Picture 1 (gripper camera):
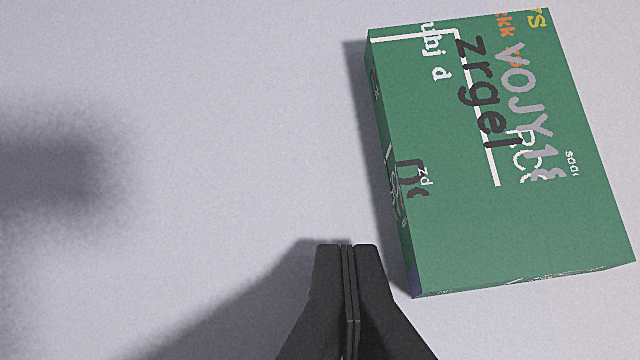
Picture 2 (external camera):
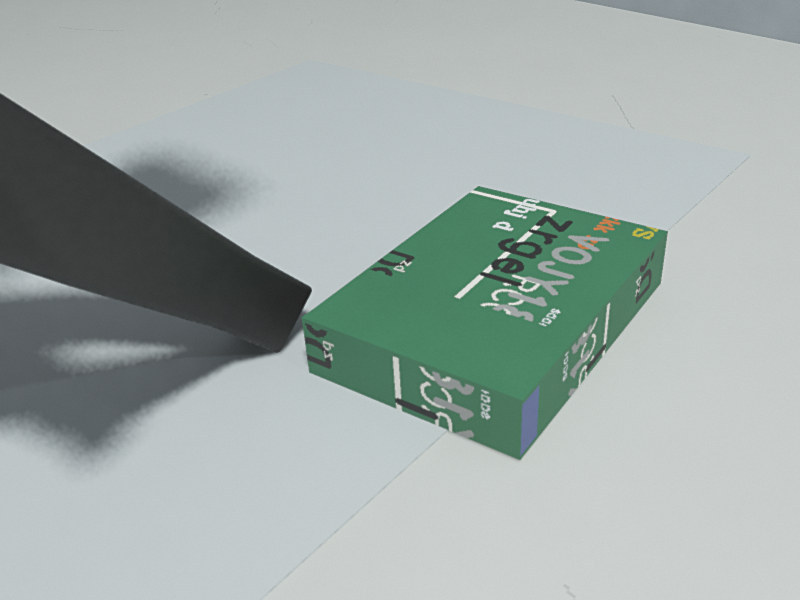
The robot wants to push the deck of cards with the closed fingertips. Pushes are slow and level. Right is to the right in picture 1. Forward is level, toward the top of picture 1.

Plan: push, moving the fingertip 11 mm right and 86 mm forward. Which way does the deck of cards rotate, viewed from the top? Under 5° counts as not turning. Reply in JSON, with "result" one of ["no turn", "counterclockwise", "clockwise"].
{"result": "clockwise"}

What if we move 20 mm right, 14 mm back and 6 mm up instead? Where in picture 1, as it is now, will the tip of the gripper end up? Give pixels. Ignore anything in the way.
[417, 318]

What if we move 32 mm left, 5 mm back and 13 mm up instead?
[234, 283]
